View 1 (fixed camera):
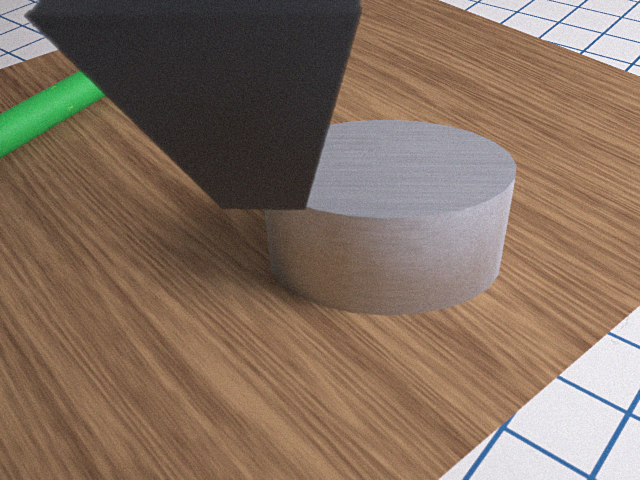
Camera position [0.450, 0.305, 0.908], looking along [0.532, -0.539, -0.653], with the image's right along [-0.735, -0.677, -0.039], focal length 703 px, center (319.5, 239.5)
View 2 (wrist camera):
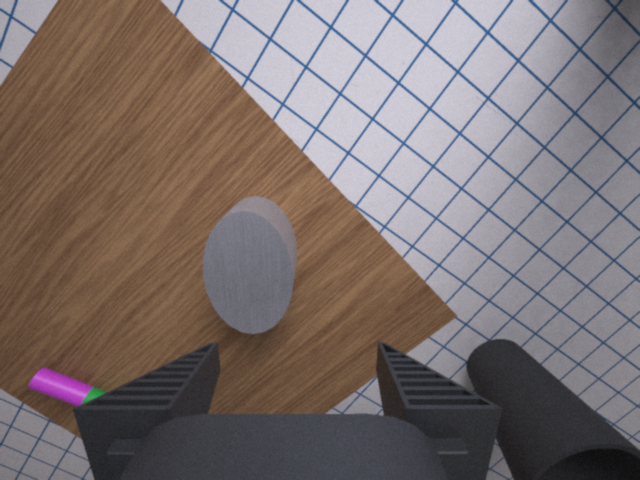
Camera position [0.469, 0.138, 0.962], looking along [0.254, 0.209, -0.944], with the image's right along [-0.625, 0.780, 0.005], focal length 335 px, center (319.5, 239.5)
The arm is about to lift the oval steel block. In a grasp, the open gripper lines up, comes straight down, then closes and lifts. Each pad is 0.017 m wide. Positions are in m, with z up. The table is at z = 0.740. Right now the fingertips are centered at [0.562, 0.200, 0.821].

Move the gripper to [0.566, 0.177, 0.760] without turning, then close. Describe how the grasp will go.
It's held firmly, and lifts cleanly.

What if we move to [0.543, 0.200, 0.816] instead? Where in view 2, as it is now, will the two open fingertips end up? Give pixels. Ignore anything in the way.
[242, 324] and [400, 324]

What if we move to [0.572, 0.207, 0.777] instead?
[239, 327] and [363, 327]

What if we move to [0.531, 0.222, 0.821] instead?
[291, 338] and [451, 338]

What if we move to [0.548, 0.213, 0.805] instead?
[261, 331] and [406, 331]
